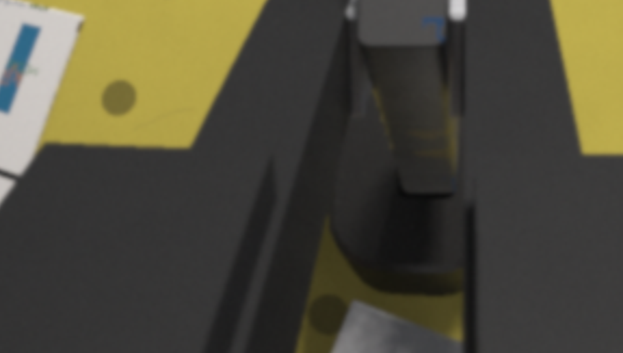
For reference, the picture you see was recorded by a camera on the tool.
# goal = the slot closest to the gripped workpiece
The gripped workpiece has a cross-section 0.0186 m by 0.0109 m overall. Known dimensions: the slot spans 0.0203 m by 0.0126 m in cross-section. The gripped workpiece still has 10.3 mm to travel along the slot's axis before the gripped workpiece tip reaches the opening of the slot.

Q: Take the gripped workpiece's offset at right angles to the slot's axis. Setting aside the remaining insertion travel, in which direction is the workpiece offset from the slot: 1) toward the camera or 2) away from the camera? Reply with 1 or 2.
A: 1

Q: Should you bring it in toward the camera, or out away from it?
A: Out away from it

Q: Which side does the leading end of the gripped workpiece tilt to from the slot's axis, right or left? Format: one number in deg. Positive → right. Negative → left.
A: 1.0

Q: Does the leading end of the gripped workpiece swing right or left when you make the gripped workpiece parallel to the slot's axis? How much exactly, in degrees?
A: Left, 1.0°

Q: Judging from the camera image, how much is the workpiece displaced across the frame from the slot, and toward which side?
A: 1.0 mm toward the right

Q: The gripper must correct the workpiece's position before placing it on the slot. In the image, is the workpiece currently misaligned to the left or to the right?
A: To the right

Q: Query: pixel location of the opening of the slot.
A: x=426, y=151

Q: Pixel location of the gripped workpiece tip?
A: x=431, y=147

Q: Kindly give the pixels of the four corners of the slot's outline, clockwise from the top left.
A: x=399, y=103, x=458, y=106, x=455, y=199, x=393, y=197

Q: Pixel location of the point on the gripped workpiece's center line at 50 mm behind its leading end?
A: x=415, y=54

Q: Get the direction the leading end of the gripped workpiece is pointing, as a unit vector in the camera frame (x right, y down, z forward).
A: [0.01, 0.40, 0.92]

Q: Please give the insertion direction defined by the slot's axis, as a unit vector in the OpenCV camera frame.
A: [-0.01, 0.40, 0.92]

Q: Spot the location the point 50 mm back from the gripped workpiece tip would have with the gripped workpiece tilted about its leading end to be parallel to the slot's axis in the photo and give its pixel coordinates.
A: x=421, y=54

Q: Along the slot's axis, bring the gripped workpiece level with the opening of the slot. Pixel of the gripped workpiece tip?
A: x=432, y=161
